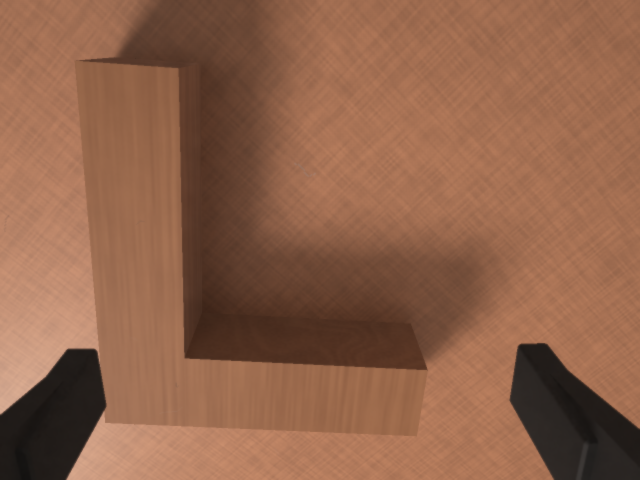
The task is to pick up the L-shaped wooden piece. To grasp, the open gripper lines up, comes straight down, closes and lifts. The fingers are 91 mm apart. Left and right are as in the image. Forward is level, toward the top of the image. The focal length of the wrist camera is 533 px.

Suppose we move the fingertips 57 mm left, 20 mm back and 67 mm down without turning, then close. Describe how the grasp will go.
It's held firmly, and lifts cleanly.
